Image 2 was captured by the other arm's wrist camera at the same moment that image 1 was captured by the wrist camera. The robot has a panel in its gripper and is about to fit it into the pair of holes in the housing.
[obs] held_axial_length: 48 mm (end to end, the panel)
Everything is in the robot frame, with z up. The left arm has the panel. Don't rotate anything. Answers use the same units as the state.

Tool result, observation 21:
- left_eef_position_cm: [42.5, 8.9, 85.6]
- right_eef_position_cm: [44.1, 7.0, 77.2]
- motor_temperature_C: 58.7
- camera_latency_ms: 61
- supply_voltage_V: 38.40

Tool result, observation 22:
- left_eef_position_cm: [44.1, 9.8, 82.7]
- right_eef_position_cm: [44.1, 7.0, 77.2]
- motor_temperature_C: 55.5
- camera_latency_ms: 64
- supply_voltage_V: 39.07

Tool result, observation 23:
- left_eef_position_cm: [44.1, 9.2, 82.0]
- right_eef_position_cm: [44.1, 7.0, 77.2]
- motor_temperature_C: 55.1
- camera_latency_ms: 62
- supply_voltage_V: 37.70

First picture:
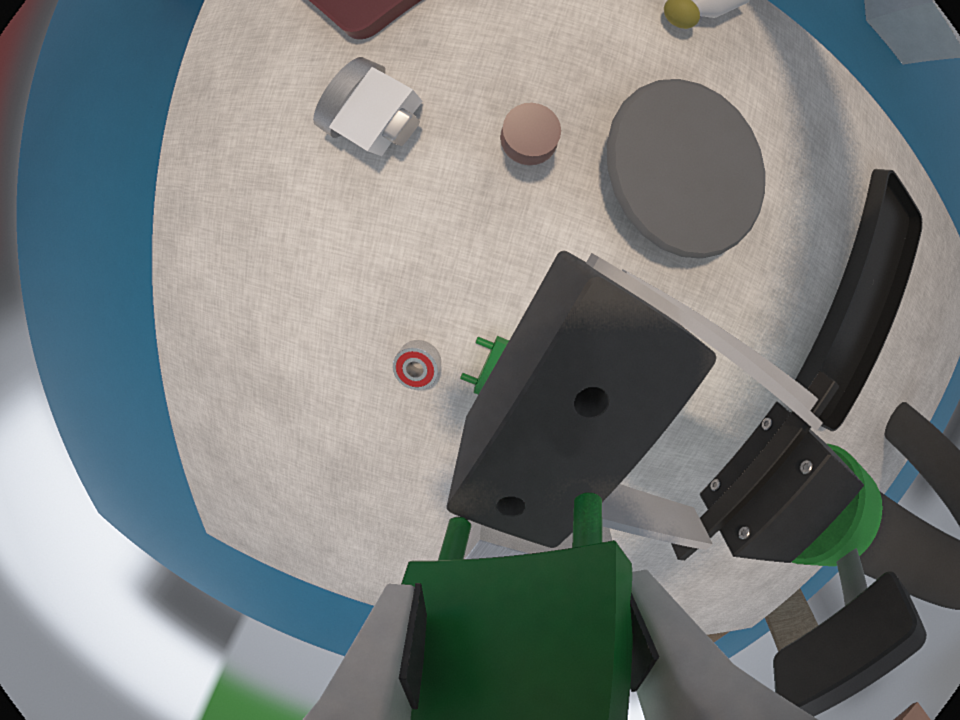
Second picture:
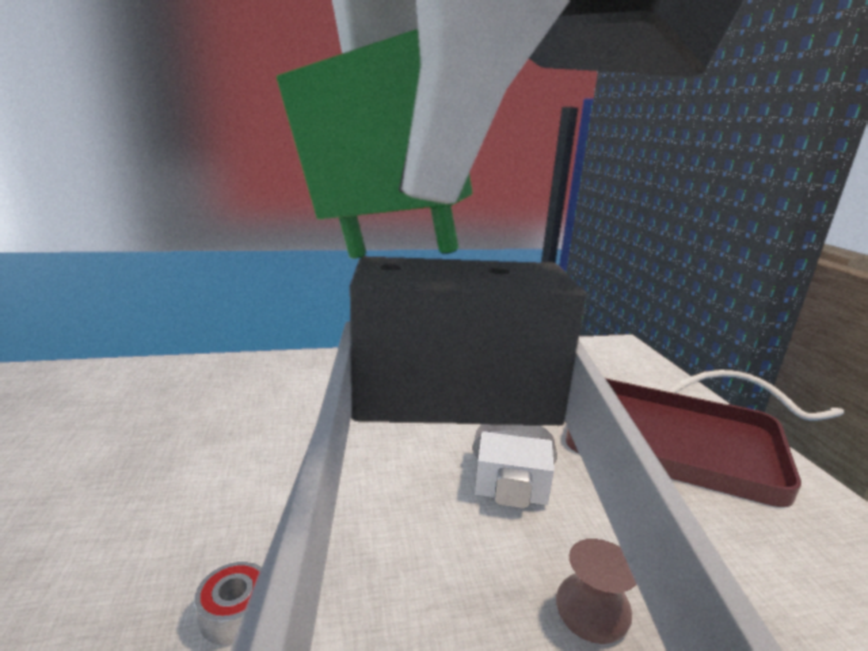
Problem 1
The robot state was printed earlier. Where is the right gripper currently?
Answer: [44.1, 7.0, 77.2]
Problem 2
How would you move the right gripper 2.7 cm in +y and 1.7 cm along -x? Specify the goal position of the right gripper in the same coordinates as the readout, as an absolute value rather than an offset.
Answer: [42.4, 9.7, 77.2]
